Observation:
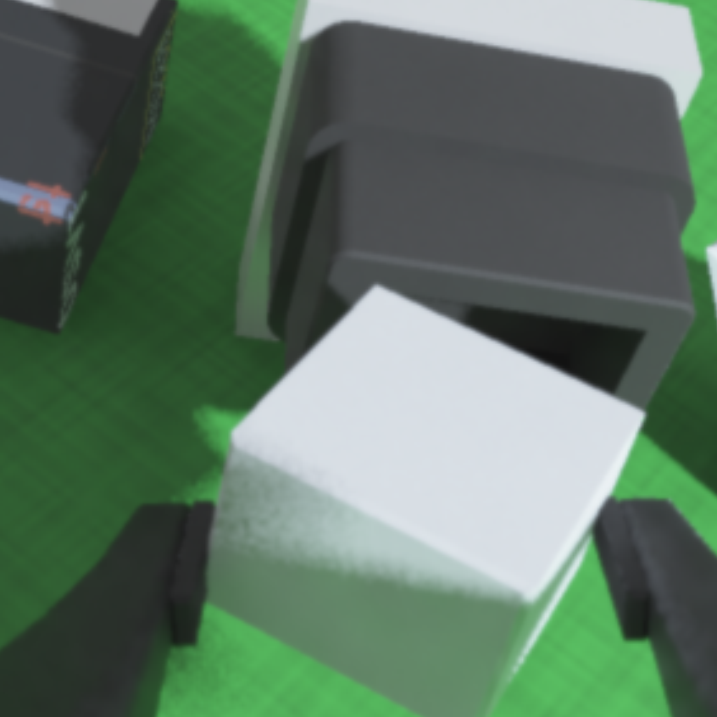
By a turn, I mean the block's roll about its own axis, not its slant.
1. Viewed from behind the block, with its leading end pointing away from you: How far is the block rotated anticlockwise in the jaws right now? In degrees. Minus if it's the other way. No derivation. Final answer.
-14
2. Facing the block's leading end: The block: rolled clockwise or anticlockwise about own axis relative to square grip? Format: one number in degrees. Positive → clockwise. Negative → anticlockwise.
-14
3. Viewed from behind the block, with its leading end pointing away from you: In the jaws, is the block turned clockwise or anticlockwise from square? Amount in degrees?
Clockwise, 14°
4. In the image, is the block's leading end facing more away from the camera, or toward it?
Away
